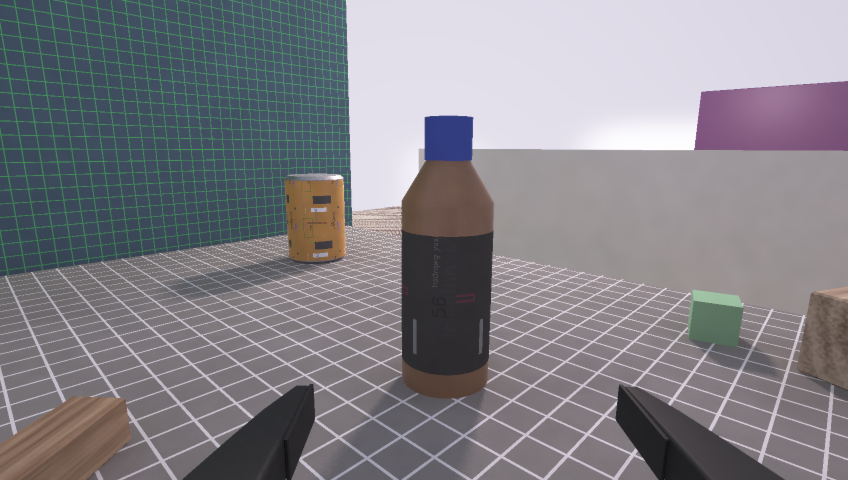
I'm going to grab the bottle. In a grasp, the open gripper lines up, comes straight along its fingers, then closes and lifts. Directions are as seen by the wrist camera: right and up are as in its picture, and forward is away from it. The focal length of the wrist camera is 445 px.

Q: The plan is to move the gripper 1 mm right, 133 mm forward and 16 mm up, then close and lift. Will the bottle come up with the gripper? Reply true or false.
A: true

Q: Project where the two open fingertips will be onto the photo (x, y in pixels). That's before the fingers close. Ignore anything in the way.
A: (370, 294) and (523, 295)

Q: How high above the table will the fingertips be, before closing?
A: 57 mm

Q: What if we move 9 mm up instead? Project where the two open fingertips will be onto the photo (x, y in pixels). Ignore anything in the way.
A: (314, 372) and (616, 373)

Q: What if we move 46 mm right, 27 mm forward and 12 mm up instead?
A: (459, 340) and (711, 341)

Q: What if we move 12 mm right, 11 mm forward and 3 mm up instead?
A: (358, 381) and (638, 382)
